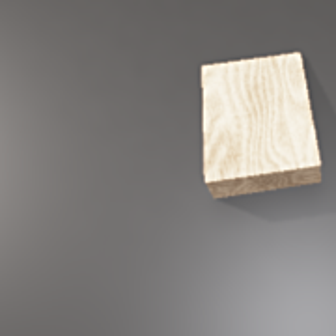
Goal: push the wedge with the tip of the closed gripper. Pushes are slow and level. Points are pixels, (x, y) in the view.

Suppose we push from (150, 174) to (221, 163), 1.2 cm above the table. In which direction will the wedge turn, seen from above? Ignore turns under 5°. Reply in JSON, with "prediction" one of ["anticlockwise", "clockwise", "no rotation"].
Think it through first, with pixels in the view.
In the view, it goes mostly right.
The center of mass is at (259, 132). Projected to the push's height, it's at (258, 128).
The push's line passes below the center of mass.
Pushing right, below the center of mass, turns it counterclockwise.
Answer: {"prediction": "anticlockwise"}
